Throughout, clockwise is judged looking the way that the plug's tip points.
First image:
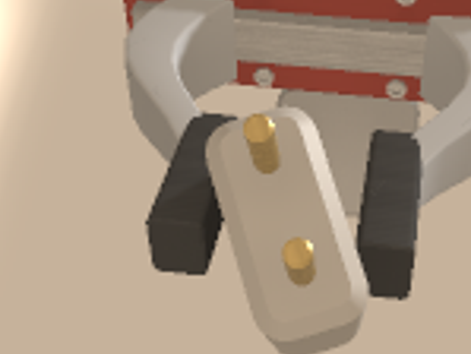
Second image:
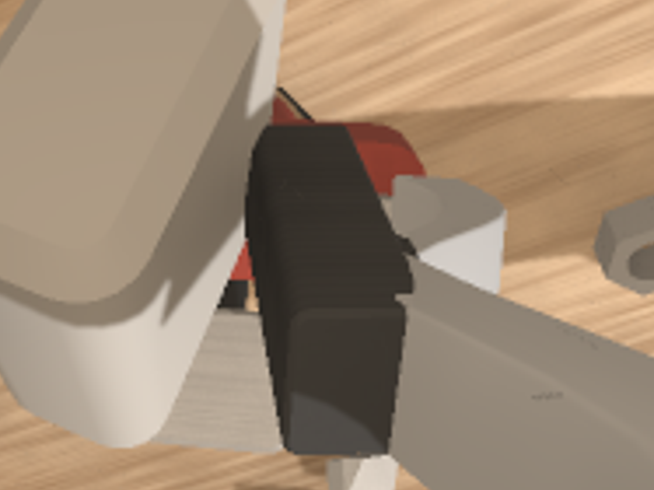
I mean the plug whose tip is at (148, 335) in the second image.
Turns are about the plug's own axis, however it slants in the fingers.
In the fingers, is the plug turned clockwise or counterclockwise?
Clockwise
